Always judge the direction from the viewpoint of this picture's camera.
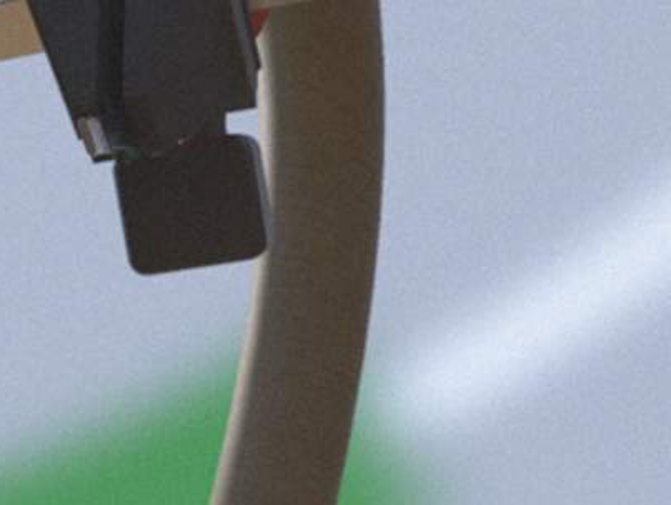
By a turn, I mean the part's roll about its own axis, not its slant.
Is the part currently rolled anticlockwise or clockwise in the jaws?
Anticlockwise
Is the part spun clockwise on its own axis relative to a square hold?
No
